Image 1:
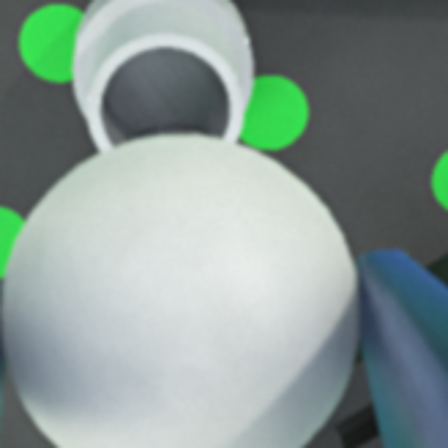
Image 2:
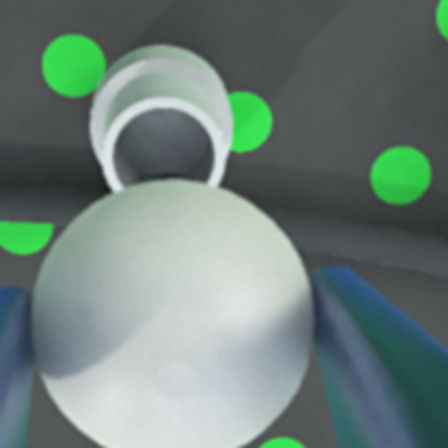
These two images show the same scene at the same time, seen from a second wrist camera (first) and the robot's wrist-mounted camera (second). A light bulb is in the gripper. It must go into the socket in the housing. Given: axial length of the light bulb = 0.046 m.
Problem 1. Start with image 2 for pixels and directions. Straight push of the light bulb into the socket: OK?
Yes. It's lined up and straight, so guide it straight in.

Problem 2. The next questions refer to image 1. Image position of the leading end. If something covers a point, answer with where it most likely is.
[170, 190]

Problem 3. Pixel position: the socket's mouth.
[165, 110]

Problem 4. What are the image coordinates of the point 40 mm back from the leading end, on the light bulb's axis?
[184, 357]

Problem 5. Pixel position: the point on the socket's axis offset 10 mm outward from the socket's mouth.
[167, 137]

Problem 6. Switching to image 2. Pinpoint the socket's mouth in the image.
[164, 157]

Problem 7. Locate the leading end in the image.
[168, 223]

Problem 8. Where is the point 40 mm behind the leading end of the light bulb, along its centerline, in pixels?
[174, 355]

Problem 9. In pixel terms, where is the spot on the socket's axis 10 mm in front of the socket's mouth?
[165, 178]

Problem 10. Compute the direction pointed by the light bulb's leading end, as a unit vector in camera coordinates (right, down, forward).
[-0.06, -0.39, 0.92]

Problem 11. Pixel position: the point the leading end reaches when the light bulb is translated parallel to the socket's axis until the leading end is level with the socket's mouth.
[163, 158]

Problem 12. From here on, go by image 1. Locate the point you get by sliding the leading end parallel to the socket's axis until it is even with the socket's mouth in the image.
[165, 109]
